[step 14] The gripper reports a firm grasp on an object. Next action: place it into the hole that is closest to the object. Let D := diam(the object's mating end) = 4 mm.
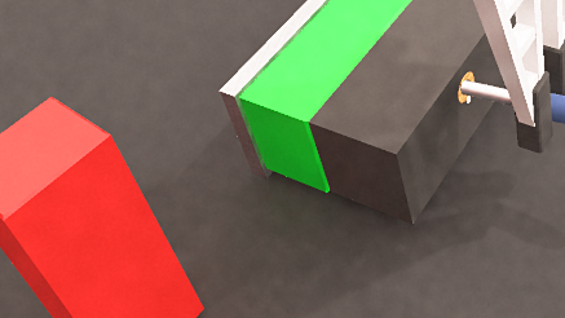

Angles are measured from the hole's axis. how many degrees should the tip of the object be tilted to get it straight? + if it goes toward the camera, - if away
+6.3°
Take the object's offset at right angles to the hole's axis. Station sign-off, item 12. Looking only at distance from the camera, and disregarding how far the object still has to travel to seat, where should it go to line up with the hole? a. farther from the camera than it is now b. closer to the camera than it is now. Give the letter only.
a
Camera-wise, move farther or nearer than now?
Farther
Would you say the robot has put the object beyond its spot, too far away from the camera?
No
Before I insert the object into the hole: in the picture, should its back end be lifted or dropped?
Dropped
